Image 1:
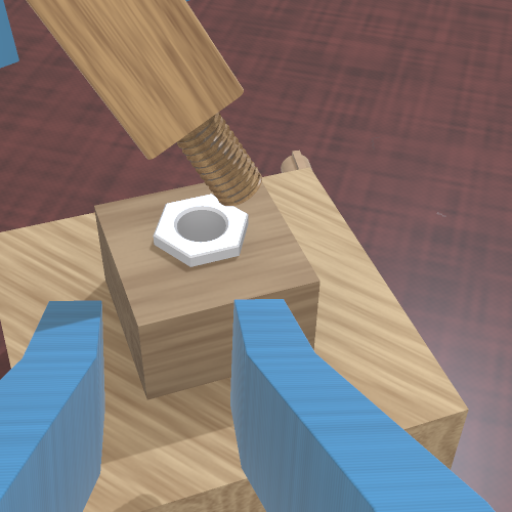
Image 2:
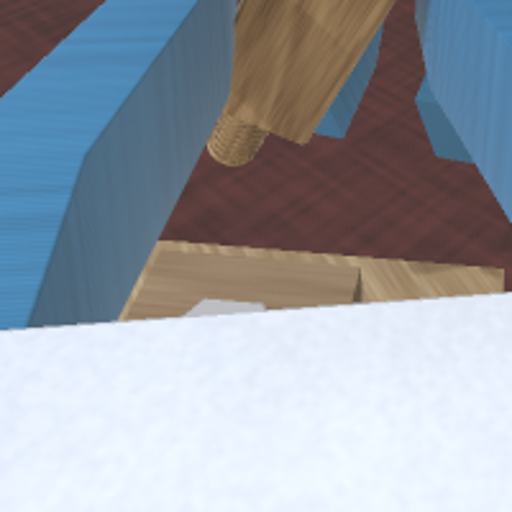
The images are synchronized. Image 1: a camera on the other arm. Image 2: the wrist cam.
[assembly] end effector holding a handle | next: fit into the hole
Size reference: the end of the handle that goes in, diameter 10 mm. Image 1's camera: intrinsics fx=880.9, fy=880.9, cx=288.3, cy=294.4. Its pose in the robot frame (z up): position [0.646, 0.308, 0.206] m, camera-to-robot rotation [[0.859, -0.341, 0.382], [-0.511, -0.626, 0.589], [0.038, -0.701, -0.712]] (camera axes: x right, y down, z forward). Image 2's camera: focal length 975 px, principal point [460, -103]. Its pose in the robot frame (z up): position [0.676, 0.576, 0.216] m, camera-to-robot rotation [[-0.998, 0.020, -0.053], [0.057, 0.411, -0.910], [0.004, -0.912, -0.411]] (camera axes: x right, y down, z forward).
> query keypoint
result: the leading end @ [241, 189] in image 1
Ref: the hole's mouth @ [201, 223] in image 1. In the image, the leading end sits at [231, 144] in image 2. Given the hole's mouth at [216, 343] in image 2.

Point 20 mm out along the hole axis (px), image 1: [198, 152]
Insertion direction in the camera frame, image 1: [-0.04, 0.70, 0.71]
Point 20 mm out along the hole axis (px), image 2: [204, 257]
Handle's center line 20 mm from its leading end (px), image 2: [265, 82]
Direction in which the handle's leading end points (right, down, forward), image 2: [-0.44, 0.69, 0.58]
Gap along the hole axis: 26.2 mm
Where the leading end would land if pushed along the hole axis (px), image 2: [243, 250]
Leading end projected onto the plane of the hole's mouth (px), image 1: [241, 285]

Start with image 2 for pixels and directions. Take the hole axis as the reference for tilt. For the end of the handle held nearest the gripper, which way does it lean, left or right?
right

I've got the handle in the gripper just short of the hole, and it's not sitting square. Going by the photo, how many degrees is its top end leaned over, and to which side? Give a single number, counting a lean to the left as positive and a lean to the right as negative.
-20.1°

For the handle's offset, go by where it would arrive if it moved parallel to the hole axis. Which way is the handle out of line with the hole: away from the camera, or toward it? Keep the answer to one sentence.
It is out of line away from the camera.

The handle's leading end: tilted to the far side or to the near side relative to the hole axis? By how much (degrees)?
Far side, 22.7°
